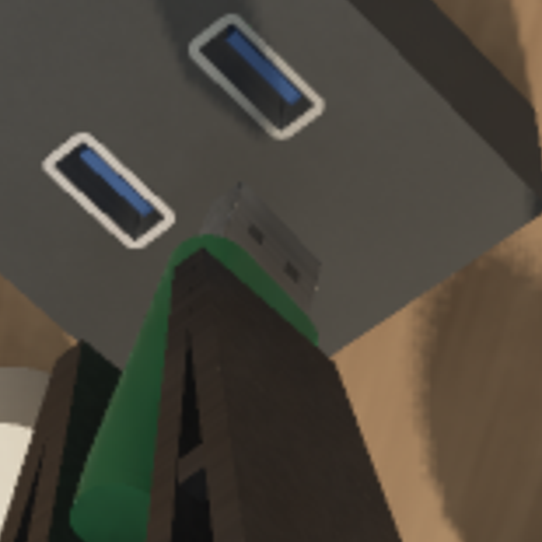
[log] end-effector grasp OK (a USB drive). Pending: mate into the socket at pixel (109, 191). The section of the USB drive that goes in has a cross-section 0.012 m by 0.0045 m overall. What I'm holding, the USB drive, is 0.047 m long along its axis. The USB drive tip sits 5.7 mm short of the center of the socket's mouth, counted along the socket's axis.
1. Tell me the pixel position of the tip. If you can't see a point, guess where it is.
[267, 232]
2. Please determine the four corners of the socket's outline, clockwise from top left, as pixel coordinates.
[51, 165], [83, 139], [166, 217], [134, 241]
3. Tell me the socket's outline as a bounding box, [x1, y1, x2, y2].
[51, 139, 166, 241]
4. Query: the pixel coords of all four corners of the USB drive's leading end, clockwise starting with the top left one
[210, 202], [243, 179], [323, 263], [290, 285]
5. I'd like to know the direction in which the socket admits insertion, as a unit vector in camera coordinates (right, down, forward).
[0.10, -0.48, 0.87]
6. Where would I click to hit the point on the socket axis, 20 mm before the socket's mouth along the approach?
[79, 306]
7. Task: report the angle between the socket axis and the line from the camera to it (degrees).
33°
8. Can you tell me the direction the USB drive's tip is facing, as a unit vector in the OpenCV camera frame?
[0.21, -0.46, 0.86]
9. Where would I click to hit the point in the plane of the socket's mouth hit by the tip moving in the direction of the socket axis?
[270, 202]
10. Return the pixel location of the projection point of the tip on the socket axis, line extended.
[101, 222]
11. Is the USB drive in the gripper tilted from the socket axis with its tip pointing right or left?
right
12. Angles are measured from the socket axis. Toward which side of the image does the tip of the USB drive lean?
Right
